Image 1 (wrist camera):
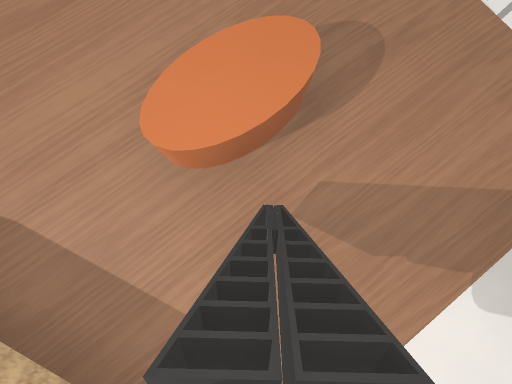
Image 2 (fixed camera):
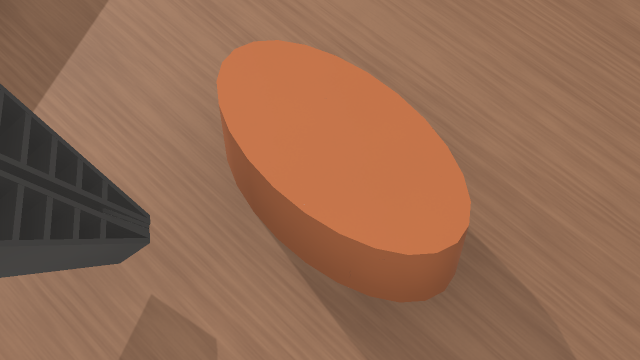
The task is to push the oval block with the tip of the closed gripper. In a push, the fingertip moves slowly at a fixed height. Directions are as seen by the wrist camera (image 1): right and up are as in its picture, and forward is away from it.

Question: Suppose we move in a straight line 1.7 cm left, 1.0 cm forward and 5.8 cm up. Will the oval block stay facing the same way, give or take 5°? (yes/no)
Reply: yes
